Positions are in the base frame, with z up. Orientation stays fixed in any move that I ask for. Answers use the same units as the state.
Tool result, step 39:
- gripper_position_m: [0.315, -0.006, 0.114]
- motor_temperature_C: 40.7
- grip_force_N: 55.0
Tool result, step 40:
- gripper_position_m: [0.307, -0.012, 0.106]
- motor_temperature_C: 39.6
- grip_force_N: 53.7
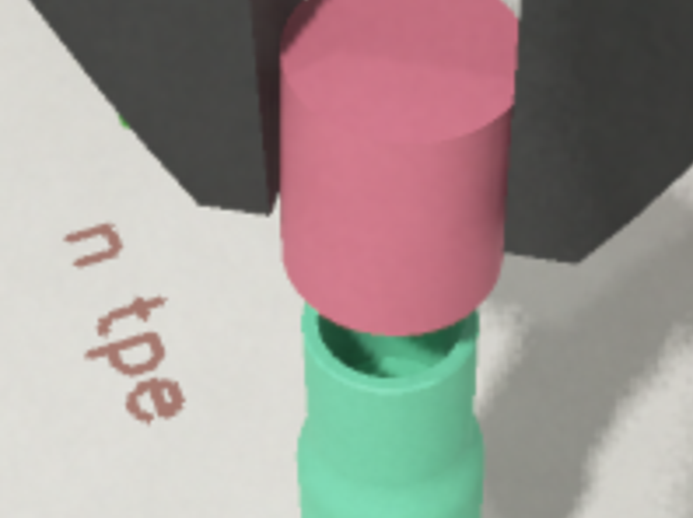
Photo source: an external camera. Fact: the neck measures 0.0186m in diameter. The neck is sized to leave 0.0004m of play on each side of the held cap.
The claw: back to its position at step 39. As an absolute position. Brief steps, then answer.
Now at [0.307, -0.012, 0.106]
Move by [0.008, 0.006, 0.008]
x: 0.307 + 0.008 = 0.315
y: -0.012 + 0.006 = -0.006
z: 0.106 + 0.008 = 0.114
Answer: [0.315, -0.006, 0.114]
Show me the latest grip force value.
53.7 N
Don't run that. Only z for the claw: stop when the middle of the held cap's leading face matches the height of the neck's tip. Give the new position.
[0.307, -0.012, 0.095]
